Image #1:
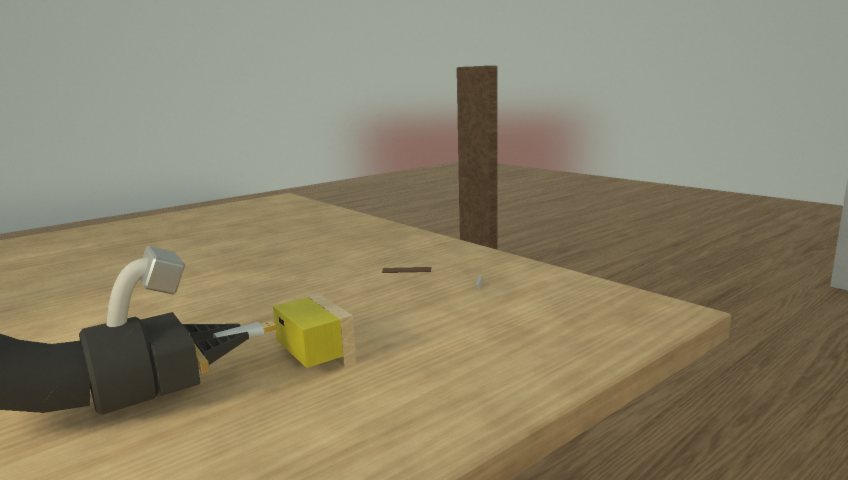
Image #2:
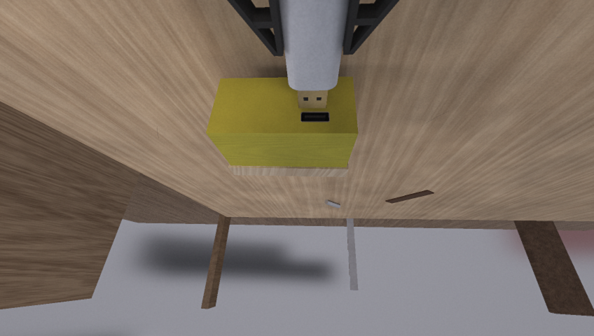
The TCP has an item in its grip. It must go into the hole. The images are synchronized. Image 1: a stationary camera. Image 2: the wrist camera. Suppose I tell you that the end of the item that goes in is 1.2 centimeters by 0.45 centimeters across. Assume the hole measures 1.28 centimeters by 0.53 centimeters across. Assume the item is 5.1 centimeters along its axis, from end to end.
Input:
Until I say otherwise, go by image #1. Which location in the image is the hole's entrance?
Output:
[281, 321]
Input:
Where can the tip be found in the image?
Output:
[274, 324]
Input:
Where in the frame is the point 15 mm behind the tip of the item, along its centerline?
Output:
[257, 329]
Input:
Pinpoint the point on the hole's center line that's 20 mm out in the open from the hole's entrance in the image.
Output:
[259, 327]
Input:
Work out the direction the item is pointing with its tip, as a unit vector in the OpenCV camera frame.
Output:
[0.82, -0.18, 0.54]
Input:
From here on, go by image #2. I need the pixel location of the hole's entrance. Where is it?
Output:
[315, 116]
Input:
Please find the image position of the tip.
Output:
[312, 104]
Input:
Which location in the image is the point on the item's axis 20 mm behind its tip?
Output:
[312, 64]
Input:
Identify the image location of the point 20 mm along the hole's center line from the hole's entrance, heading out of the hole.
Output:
[316, 82]
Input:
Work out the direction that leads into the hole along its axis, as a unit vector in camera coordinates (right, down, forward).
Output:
[0.05, 0.43, 0.90]
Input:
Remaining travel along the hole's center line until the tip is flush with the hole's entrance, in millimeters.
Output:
7 mm
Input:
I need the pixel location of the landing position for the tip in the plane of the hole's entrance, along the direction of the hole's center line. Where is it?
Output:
[312, 115]
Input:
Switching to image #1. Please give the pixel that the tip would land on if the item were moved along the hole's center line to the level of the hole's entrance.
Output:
[282, 322]
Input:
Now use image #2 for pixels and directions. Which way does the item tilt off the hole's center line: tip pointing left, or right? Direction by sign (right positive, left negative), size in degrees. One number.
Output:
0
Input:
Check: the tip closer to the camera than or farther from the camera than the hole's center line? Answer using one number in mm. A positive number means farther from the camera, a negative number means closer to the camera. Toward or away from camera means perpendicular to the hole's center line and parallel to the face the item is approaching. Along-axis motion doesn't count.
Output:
1
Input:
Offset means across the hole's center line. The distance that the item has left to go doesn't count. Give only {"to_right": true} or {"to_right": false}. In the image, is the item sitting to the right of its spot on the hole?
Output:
{"to_right": false}
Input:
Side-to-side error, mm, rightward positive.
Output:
-1 mm
